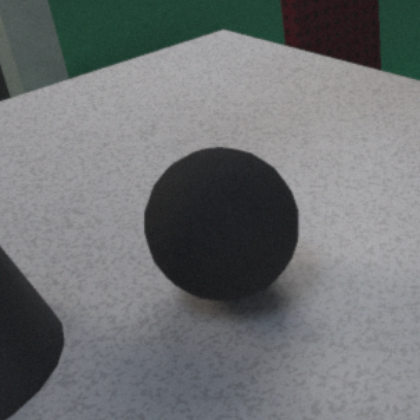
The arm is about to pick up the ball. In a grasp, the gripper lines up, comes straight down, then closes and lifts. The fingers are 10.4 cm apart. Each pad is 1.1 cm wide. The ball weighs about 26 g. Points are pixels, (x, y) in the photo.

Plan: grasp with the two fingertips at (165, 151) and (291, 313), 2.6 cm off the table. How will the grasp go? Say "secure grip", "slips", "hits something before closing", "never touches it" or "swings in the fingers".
secure grip
